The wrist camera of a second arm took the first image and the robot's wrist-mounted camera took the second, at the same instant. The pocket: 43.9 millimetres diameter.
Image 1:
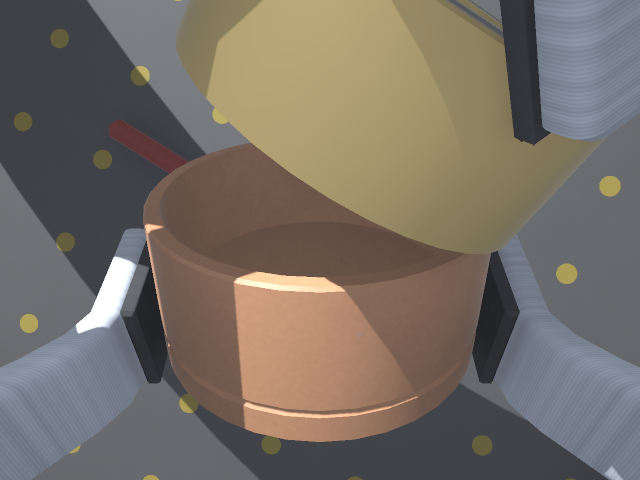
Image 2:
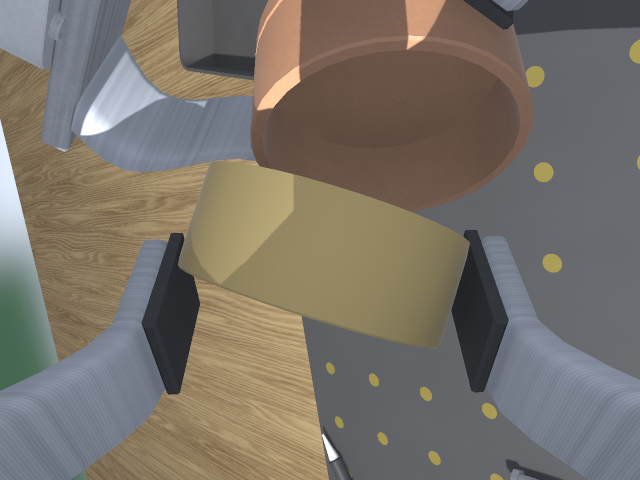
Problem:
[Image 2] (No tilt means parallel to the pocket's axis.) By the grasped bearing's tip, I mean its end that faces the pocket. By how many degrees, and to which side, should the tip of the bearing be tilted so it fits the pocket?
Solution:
20° to the left
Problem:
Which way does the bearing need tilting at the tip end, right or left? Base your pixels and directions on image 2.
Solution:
Left
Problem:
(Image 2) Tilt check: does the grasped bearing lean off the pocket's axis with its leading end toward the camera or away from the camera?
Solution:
Toward
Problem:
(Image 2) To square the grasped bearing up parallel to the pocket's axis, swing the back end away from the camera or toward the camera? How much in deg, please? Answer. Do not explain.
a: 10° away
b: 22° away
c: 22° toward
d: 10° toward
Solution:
c
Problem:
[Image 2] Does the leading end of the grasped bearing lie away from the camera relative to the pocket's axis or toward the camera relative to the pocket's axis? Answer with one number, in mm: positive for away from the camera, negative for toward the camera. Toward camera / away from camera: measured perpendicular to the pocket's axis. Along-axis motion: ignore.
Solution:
-1.0
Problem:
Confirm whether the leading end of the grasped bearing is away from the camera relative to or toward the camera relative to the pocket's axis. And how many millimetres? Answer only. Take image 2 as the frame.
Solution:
Toward, 1.0 mm
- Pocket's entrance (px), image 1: (319, 190)
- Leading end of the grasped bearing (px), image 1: (357, 121)
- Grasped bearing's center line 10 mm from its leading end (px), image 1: (406, 44)
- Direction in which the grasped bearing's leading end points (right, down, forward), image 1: [-0.49, 0.72, 0.49]
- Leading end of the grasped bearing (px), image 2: (338, 208)
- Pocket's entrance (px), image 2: (388, 147)
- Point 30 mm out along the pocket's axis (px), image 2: (401, 310)
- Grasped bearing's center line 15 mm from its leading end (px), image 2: (310, 295)
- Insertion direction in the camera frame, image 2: [-0.01, -0.89, 0.46]
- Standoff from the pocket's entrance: 12.4 mm
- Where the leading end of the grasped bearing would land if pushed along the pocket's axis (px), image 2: (336, 147)
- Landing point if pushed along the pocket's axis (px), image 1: (354, 216)
